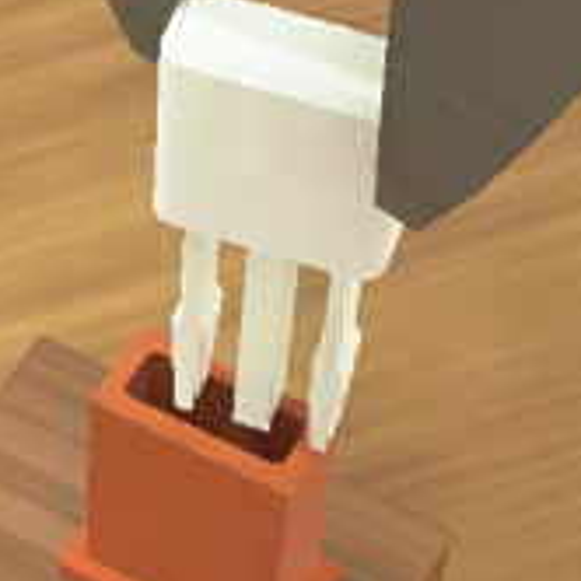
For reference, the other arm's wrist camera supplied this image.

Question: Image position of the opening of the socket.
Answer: (214, 407)
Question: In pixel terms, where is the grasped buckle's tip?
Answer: (258, 407)
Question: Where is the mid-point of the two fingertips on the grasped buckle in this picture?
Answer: (288, 131)
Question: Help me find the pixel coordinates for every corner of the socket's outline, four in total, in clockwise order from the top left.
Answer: (151, 347), (310, 422), (280, 468), (119, 391)
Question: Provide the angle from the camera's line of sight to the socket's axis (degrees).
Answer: 36
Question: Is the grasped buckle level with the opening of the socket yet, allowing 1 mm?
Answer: Yes
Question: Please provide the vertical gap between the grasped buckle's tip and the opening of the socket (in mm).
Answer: 0.2
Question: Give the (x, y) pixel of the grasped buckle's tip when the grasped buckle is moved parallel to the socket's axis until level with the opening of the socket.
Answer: (258, 408)
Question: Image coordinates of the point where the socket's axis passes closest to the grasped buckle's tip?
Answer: (215, 405)
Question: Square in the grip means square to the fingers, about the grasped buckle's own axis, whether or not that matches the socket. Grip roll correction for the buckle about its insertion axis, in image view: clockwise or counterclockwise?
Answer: clockwise
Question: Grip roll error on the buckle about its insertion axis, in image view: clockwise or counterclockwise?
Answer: counterclockwise
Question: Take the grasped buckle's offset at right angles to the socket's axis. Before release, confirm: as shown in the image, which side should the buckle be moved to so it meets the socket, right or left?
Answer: Left
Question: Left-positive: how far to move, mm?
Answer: 4.0 mm
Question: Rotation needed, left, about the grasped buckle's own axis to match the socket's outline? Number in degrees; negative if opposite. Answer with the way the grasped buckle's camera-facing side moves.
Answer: 9
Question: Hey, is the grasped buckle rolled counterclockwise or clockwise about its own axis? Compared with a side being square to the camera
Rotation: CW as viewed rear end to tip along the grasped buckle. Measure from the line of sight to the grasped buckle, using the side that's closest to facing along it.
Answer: Clockwise
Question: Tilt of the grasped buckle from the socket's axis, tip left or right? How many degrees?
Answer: 0 degrees
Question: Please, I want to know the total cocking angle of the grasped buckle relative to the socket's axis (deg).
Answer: 0
